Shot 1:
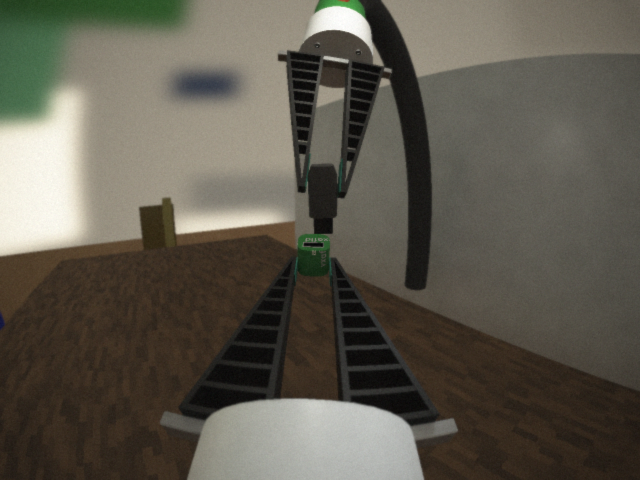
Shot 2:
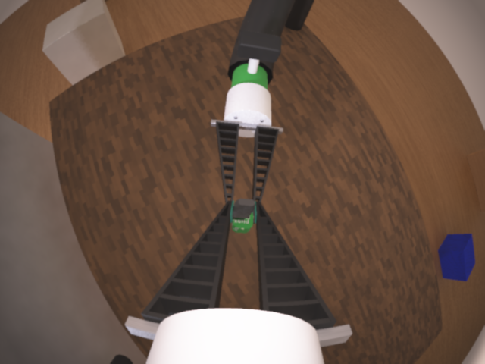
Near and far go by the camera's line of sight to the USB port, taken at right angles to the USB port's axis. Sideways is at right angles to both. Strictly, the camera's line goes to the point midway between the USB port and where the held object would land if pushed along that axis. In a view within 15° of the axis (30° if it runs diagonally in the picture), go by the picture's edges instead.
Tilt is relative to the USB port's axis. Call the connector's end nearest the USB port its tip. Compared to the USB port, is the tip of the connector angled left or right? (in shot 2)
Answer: Left.
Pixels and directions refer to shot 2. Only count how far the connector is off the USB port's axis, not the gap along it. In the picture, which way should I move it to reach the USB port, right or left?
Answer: right
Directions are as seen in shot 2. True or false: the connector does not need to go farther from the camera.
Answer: False
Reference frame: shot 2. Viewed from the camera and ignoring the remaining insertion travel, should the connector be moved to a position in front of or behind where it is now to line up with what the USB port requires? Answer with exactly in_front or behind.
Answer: behind
